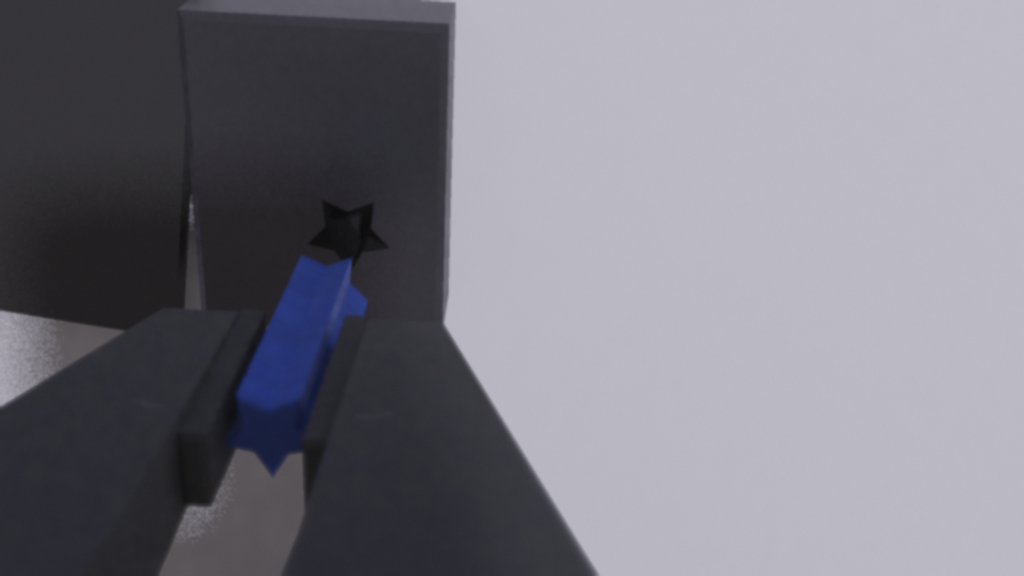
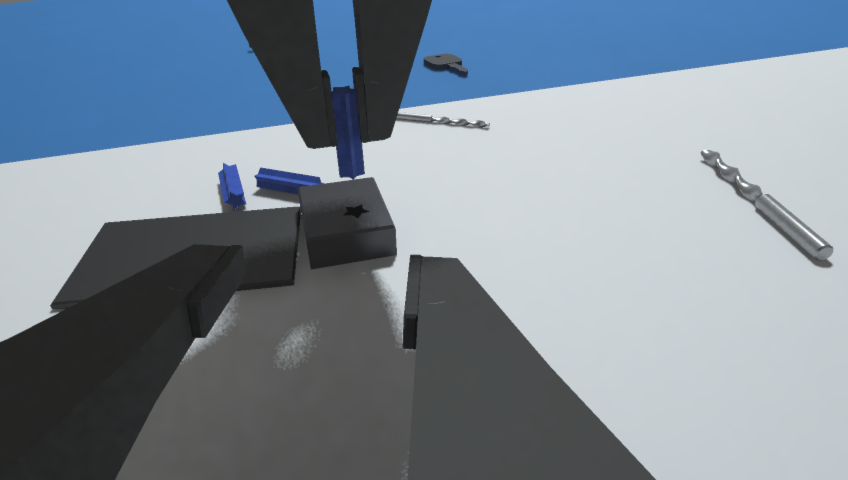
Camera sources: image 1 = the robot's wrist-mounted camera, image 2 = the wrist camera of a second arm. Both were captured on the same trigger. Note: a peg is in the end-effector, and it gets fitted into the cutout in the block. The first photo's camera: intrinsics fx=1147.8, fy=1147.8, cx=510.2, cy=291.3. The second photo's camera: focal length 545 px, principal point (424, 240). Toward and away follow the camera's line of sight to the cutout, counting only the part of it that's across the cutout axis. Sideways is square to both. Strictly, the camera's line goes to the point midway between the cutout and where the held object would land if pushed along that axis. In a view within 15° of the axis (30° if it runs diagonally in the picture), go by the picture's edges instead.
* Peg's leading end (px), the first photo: (327, 286)
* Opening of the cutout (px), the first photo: (348, 233)
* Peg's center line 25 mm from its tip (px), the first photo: (277, 414)
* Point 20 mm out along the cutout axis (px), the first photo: (318, 313)
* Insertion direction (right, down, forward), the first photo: [0.02, -0.44, 0.90]
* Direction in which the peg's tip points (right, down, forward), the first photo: [0.02, -0.44, 0.90]
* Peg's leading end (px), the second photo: (351, 174)
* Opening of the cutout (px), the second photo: (355, 211)
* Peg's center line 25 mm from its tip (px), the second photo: (343, 99)
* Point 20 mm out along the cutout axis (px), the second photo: (350, 157)
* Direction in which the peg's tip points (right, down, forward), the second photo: [0.02, 0.83, 0.55]
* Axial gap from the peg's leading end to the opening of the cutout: 13.8 mm
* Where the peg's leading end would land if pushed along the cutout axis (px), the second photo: (355, 211)
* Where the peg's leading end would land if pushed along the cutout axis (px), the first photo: (347, 233)
